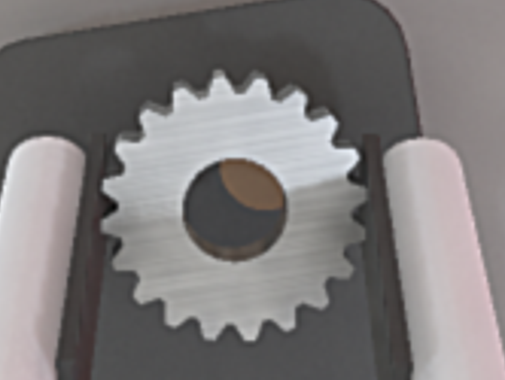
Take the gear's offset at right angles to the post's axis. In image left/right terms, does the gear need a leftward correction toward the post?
No
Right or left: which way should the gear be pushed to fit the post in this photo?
It should be pushed to the right.
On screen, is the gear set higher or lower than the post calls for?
lower
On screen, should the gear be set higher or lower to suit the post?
higher
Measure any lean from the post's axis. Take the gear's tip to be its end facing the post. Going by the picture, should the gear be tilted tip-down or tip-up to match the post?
tip-down
